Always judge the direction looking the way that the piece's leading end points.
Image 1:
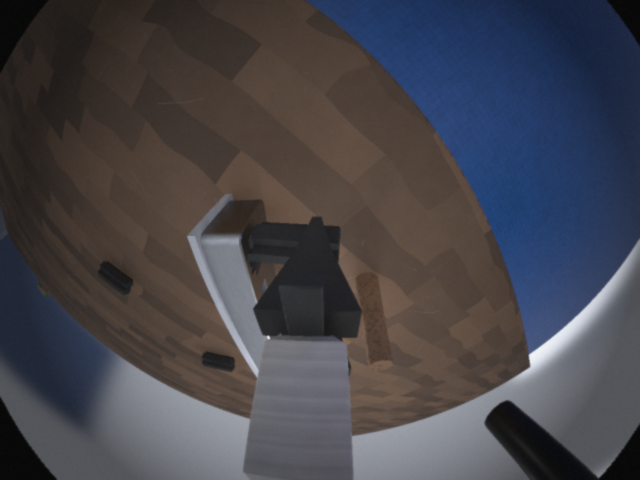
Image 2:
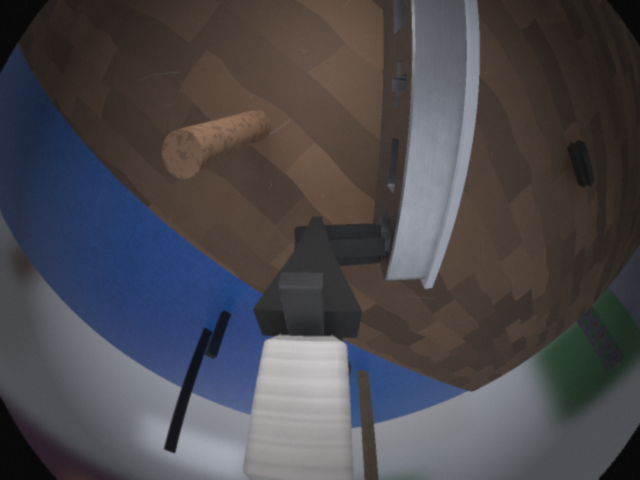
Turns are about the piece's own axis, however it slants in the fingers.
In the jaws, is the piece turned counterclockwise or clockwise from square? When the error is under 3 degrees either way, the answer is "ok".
Counterclockwise
